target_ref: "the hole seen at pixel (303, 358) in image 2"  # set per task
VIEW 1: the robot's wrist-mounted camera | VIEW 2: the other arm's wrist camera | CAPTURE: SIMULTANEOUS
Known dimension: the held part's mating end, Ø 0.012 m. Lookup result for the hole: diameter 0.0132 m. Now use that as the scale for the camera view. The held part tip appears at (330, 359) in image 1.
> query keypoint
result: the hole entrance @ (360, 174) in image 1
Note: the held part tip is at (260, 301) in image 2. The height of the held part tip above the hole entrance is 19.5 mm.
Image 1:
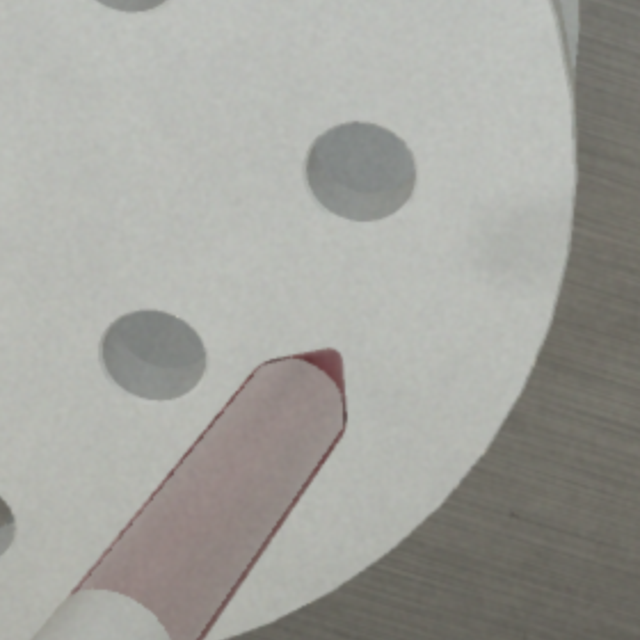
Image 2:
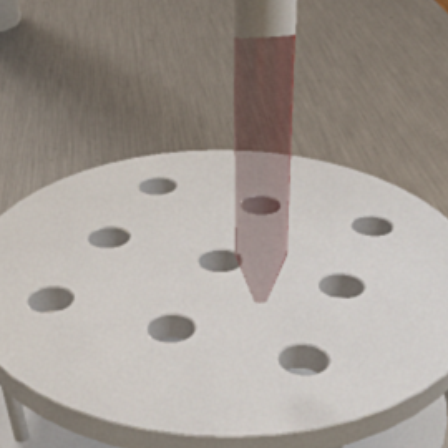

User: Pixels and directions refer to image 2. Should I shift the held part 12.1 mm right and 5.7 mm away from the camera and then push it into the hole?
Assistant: Not yet. Swing the held part's back end 4.0° right and 13.2° toward the camera, pivoting on its tip. Then make that move, and guide it straight in.
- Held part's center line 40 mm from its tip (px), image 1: (175, 566)
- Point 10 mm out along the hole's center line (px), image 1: (350, 214)
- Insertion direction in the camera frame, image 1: [0.05, -0.36, 0.93]
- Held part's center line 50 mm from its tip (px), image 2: (264, 49)
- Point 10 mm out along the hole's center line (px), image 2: (308, 325)
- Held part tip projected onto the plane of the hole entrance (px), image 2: (255, 368)
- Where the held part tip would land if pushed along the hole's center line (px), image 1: (351, 271)
